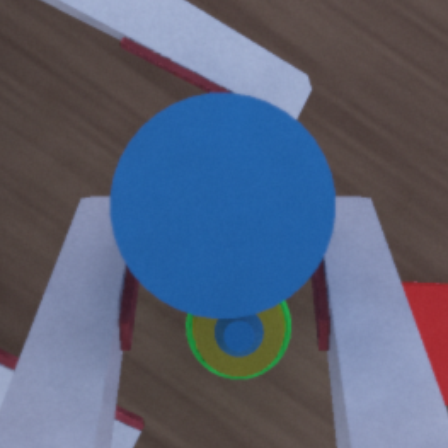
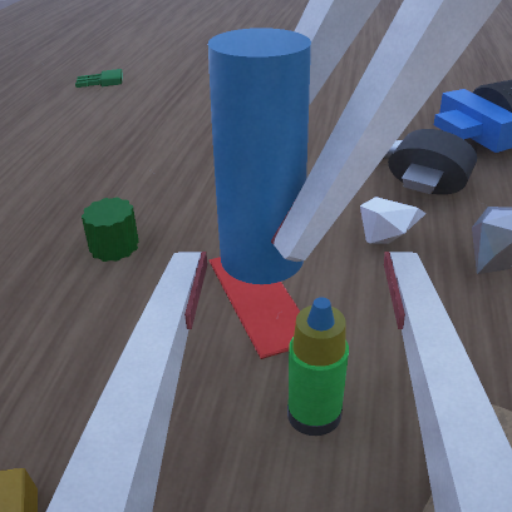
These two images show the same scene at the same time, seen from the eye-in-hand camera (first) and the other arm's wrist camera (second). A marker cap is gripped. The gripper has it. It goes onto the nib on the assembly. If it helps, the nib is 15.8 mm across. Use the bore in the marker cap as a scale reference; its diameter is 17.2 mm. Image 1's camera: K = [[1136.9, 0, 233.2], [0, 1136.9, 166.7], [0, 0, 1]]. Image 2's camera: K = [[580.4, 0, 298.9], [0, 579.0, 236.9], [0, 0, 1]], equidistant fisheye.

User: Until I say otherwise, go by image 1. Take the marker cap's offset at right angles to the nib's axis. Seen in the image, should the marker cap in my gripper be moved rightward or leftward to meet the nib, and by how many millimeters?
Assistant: Rightward, 2 mm

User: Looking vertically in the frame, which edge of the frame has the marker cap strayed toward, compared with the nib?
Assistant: The top edge

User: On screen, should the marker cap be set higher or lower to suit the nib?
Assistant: lower

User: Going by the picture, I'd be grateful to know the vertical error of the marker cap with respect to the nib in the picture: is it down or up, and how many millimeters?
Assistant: Up, 18 mm
